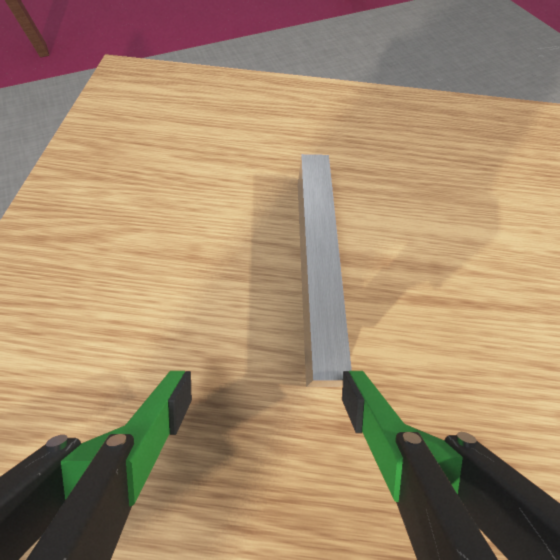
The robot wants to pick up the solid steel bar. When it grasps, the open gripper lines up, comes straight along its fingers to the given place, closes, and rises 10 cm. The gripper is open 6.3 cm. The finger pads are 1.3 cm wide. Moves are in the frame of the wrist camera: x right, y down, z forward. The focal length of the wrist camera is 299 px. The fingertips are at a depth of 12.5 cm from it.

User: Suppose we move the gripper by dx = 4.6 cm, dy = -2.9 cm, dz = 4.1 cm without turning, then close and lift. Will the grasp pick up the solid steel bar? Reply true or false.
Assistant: true

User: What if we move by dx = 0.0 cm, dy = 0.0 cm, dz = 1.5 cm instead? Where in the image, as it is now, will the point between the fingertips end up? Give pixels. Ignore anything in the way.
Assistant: (268, 374)

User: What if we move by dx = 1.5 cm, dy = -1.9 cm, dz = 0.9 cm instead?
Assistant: (302, 336)

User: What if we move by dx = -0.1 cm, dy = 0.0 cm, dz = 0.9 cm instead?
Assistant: (267, 378)

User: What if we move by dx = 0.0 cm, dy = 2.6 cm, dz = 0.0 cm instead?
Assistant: (267, 448)
